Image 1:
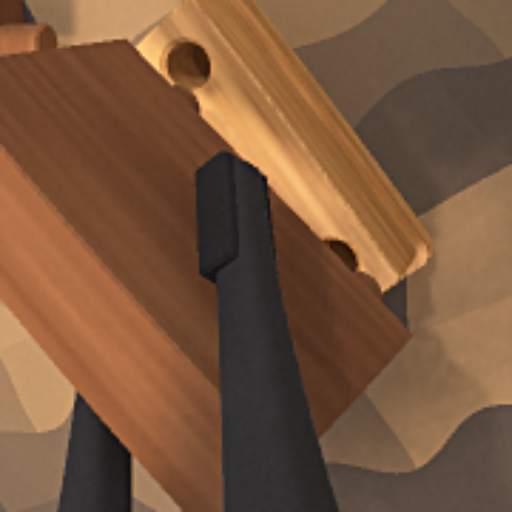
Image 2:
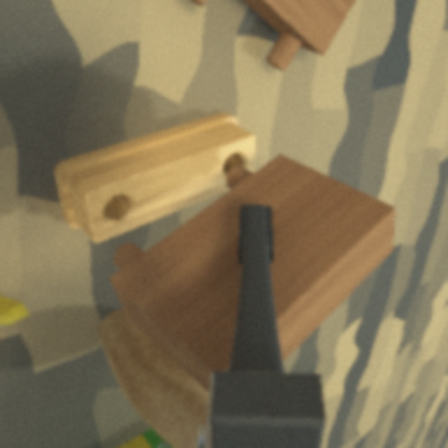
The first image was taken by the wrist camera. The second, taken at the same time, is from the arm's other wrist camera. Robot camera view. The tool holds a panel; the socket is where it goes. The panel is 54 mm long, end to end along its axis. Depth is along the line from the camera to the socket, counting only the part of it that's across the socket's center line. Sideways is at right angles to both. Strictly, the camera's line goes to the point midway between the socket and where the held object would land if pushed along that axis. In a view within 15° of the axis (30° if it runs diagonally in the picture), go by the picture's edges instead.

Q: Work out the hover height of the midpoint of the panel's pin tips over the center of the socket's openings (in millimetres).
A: 9.5
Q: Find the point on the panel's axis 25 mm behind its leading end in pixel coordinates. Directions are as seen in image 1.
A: (189, 237)
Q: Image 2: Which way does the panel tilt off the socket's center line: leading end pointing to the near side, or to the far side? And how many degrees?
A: 2° to the near side
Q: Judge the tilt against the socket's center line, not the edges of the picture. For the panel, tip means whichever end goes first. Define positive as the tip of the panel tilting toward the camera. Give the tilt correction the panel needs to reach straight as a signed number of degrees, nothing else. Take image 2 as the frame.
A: -2
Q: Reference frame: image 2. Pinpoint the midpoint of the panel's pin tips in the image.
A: (182, 212)
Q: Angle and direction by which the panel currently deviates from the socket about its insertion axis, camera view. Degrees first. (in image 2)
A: 11° counterclockwise
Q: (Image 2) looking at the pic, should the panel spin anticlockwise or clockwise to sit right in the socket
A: clockwise
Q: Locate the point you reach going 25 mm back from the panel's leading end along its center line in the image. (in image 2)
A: (239, 249)
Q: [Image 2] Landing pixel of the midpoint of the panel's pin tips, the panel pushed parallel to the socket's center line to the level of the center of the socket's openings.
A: (166, 199)
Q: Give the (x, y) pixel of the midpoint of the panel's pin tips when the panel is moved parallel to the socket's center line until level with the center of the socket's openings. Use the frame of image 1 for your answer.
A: (289, 183)
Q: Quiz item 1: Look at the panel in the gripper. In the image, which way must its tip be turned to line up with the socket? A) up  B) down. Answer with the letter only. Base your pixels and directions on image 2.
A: A
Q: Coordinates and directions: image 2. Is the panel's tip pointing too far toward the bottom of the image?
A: Yes
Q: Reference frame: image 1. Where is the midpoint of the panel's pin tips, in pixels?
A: (268, 198)
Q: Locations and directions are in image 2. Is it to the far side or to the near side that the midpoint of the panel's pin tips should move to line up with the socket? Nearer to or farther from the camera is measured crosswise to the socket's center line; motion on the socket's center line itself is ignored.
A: far side
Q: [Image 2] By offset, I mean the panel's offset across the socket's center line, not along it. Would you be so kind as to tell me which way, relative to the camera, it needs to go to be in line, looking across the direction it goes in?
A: Away from the camera
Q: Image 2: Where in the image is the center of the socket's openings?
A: (181, 185)
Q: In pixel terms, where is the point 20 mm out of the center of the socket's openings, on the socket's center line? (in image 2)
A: (218, 214)
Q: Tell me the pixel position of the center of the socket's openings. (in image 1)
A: (259, 164)
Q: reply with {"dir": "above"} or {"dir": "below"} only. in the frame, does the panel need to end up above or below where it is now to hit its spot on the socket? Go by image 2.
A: {"dir": "above"}
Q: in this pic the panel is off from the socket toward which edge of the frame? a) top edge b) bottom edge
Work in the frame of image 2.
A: b
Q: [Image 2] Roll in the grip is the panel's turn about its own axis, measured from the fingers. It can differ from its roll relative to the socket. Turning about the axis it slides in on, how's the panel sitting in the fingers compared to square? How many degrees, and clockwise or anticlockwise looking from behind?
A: 11 degrees anticlockwise
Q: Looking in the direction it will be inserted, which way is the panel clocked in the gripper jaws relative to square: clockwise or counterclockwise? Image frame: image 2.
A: Counterclockwise
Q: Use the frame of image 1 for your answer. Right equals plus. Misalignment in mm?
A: 5.9 mm
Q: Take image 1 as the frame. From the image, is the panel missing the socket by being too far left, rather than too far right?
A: No
